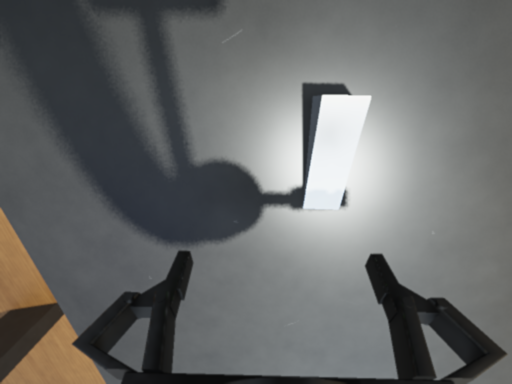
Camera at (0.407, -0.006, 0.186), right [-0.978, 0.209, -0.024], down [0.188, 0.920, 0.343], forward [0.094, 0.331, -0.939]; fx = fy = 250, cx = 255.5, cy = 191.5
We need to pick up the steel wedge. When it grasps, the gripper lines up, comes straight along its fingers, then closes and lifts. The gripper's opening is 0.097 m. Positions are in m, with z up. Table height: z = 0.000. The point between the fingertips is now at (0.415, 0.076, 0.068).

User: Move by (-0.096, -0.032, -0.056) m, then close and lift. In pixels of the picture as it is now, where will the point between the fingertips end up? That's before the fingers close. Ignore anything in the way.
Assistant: (403, 148)

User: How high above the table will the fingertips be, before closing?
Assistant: 0.012 m

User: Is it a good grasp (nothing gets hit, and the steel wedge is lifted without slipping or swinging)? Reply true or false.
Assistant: false

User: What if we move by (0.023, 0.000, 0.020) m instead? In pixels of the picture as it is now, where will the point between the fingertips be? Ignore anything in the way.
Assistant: (234, 289)

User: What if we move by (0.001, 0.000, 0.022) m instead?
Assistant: (278, 286)

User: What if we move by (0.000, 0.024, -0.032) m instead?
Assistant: (282, 259)

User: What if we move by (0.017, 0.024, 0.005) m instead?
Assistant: (257, 303)
